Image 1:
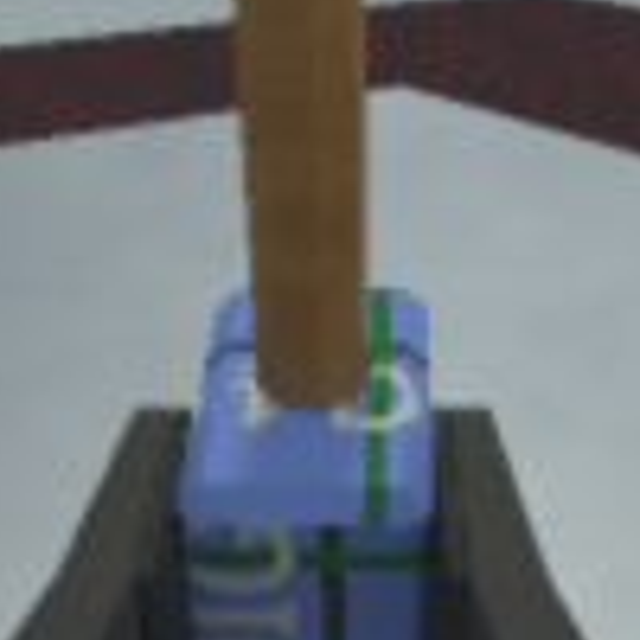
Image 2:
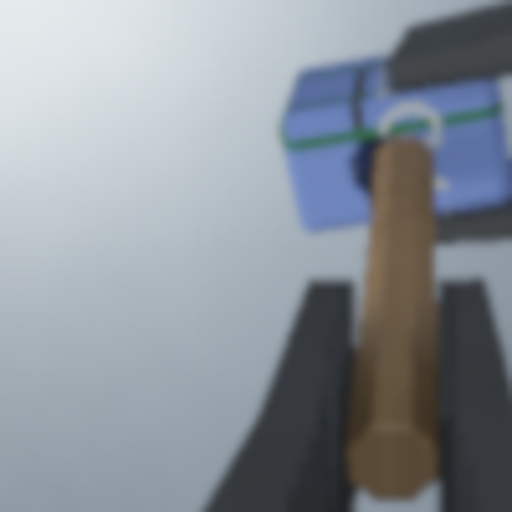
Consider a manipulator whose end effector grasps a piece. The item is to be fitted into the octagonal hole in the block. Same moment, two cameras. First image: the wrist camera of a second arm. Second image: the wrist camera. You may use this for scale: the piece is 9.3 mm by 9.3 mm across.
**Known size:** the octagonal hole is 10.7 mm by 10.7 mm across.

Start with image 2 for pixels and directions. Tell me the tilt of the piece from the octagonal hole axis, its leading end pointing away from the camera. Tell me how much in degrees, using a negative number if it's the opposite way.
-0.6
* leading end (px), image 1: (313, 384)
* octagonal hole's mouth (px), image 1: (313, 362)
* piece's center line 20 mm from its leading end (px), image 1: (305, 174)
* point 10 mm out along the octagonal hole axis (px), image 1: (311, 264)
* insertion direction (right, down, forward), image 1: [0.04, 0.79, 0.61]
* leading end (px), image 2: (405, 162)
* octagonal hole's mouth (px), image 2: (382, 167)
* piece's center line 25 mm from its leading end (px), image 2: (403, 222)
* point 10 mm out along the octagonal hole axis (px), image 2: (380, 189)
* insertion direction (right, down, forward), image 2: [0.05, -0.52, 0.85]
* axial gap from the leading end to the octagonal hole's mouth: 0.2 mm
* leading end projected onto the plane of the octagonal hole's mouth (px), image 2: (405, 162)
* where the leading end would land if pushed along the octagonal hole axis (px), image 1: (313, 385)
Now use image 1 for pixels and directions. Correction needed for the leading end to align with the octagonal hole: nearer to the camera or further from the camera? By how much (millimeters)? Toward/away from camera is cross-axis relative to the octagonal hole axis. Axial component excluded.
3.9 mm further
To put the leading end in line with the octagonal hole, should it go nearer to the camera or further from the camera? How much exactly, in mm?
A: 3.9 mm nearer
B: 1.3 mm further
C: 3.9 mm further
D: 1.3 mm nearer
C
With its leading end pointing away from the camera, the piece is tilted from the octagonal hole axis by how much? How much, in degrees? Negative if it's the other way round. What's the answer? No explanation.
-0.1
